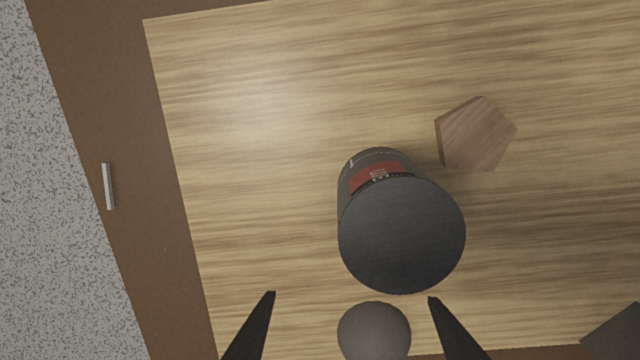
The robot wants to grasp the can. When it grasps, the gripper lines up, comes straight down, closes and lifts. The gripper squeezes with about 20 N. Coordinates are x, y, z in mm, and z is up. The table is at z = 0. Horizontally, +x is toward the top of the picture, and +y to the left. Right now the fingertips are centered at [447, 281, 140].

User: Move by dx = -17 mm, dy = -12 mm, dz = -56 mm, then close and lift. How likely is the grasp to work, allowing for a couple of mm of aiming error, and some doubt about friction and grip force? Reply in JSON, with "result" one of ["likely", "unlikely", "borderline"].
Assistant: {"result": "unlikely"}

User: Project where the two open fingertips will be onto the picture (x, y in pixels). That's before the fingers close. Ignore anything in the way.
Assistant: [307, 270] and [422, 274]

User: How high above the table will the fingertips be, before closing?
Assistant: 84 mm
